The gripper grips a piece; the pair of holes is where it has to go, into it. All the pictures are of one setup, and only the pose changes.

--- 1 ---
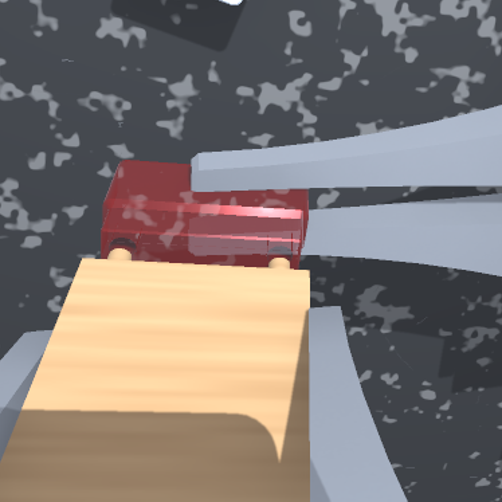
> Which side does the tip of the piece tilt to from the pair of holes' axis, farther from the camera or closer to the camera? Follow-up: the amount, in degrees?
0°
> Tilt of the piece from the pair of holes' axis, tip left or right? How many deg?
Right, 1°
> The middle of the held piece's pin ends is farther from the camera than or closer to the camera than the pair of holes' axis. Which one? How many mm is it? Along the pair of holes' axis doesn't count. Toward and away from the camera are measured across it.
0 mm
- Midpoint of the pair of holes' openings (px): [202, 252]
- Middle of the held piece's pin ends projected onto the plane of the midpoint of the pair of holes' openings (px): [202, 253]

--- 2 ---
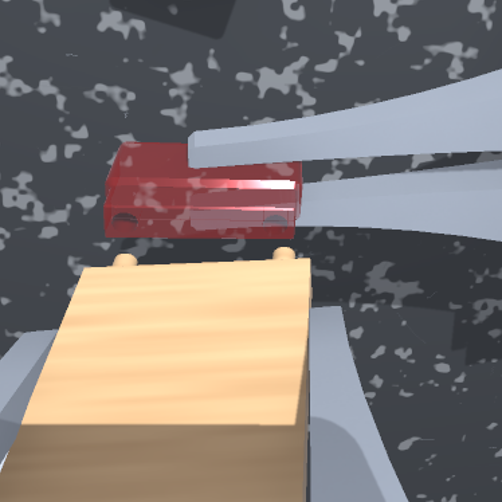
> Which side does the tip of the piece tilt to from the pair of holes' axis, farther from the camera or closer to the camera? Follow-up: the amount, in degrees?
Closer, 3°
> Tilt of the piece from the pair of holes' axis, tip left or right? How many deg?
Right, 2°
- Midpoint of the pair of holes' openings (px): [201, 223]
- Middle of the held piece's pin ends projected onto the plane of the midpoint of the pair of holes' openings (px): [211, 224]

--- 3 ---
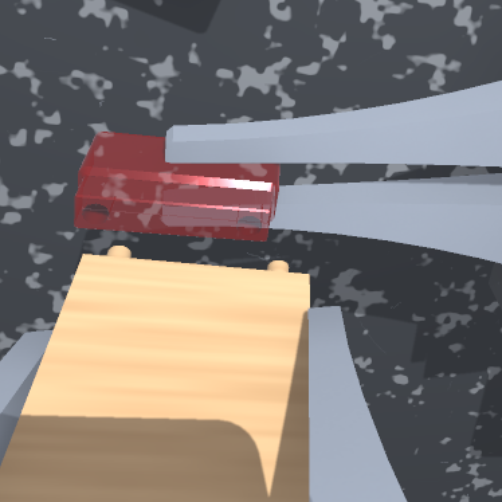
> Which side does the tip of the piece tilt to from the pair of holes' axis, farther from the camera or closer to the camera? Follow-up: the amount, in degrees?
0°
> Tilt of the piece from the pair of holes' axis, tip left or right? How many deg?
0°
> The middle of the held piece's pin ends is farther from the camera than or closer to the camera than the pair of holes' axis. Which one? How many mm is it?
Farther, 2 mm
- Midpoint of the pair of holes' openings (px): [174, 220]
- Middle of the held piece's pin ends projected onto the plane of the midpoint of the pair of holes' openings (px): [205, 230]

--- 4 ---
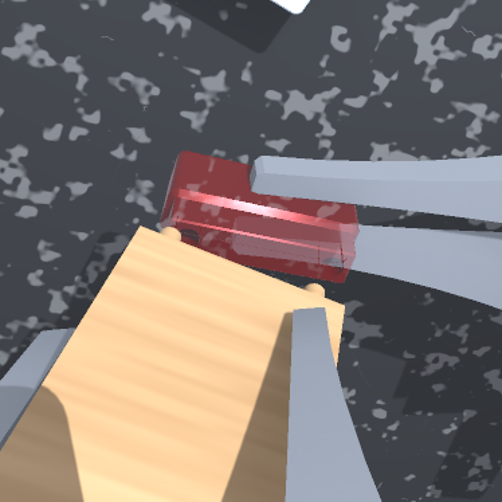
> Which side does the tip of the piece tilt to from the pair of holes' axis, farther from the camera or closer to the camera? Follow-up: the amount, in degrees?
Farther, 4°
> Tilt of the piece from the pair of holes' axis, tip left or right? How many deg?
Right, 11°
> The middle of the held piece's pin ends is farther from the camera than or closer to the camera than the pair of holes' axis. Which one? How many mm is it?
Closer, 1 mm
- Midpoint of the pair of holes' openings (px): [261, 253]
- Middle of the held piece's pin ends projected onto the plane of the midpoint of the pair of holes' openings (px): [244, 250]

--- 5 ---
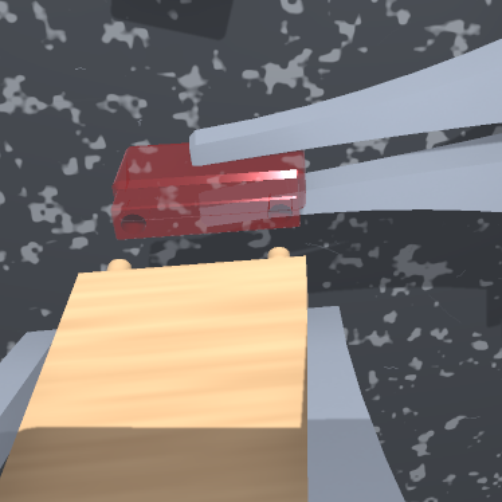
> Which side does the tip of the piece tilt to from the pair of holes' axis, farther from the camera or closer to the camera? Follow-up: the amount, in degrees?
0°
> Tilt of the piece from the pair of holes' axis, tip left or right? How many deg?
0°
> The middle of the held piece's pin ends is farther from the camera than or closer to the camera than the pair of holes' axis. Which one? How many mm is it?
0 mm
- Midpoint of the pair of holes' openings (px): [207, 219]
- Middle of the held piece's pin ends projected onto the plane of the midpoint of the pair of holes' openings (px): [207, 219]

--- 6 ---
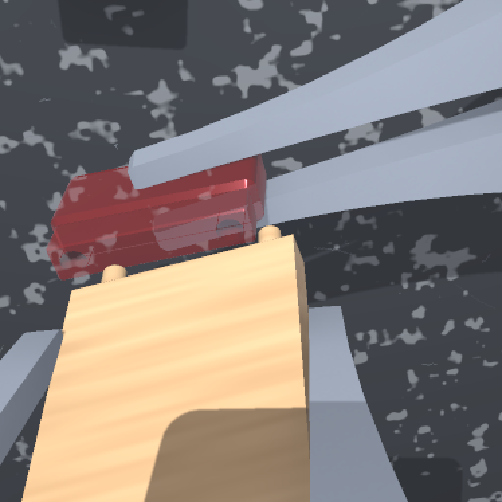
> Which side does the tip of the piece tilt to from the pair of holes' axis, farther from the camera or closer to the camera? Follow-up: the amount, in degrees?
Closer, 8°
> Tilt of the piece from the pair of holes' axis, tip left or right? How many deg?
Left, 5°
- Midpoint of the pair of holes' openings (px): [152, 245]
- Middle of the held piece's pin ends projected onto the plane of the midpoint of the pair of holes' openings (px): [193, 246]

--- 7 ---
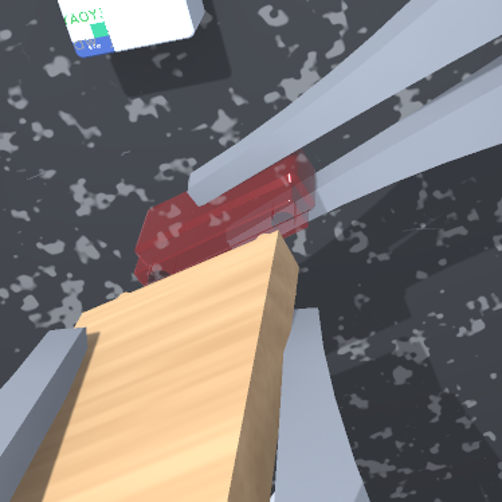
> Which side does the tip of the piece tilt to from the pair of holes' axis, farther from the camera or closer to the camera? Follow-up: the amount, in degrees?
Farther, 6°
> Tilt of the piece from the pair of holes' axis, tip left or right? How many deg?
Right, 5°
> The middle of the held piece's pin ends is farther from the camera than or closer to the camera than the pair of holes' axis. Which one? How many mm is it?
Closer, 5 mm
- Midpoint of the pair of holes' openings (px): [221, 251]
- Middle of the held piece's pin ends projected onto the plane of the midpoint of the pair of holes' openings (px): [204, 233]

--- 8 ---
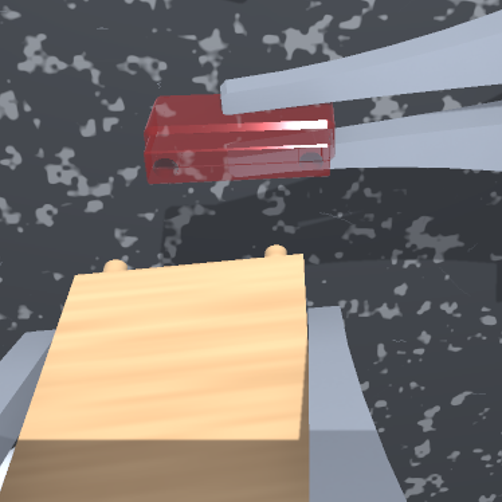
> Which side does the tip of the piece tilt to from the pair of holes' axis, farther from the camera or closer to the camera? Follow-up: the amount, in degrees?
Closer, 1°
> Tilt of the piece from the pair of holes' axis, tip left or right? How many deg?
Left, 2°
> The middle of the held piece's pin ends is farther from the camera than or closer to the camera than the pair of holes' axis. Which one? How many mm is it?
Farther, 12 mm
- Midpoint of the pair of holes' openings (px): [239, 165]
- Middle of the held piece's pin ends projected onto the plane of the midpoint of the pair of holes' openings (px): [206, 204]
